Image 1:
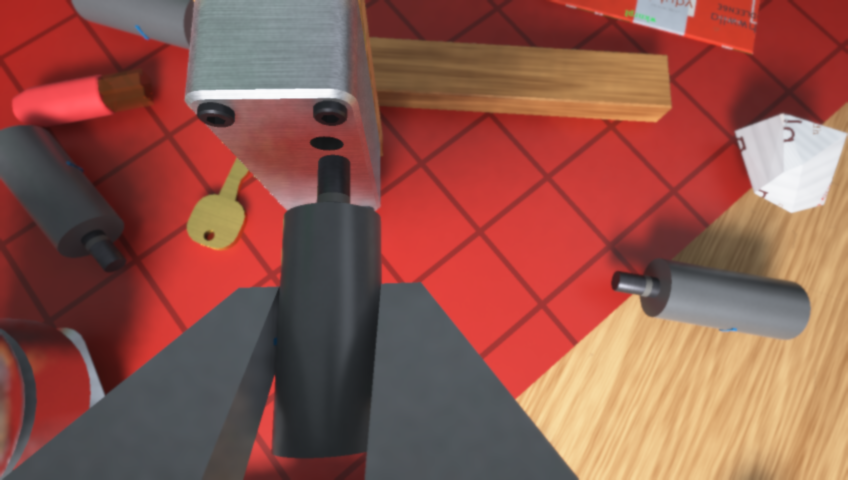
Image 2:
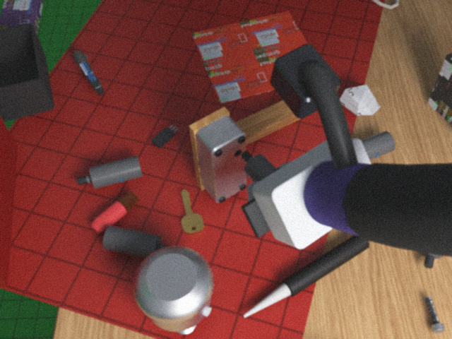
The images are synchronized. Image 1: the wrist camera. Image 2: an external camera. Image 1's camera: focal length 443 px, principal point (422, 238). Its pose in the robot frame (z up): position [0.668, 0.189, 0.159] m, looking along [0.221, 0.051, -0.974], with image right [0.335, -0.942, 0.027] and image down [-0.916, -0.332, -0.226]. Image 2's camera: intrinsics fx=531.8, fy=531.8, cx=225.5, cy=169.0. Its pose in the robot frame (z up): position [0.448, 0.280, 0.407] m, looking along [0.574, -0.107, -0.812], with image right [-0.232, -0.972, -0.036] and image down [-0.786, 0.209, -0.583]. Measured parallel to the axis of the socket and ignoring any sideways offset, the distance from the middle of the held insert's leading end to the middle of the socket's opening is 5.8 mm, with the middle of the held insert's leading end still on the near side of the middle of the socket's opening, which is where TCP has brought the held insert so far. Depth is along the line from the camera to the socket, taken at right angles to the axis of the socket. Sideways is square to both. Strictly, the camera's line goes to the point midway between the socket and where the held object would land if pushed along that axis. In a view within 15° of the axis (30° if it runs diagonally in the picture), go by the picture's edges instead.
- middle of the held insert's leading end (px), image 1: (334, 161)
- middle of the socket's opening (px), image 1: (326, 143)
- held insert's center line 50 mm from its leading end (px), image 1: (329, 401)
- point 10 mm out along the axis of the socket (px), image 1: (326, 184)
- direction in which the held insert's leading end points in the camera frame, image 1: [-0.04, -0.96, 0.28]
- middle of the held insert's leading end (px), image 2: (244, 154)
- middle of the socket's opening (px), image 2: (237, 153)
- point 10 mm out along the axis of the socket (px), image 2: (245, 161)
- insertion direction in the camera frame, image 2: [-0.57, -0.66, 0.50]
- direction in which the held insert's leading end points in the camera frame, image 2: [-0.57, -0.62, 0.54]
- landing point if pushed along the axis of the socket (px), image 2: (240, 149)
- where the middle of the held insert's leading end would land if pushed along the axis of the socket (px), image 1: (334, 137)

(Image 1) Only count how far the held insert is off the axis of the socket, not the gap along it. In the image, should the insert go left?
Yes

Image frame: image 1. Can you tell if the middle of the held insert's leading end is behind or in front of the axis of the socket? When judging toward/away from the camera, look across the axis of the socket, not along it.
in front

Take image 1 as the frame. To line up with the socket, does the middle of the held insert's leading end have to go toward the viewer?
no

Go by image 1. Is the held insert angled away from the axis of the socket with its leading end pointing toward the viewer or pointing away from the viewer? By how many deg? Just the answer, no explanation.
away, 3.2°

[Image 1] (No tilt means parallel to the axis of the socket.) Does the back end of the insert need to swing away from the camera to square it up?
Yes

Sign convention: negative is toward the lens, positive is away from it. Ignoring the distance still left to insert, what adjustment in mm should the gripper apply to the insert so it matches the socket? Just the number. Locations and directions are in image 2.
2.0

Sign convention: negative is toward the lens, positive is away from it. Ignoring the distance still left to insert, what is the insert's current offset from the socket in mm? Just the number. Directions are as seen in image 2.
-2.0
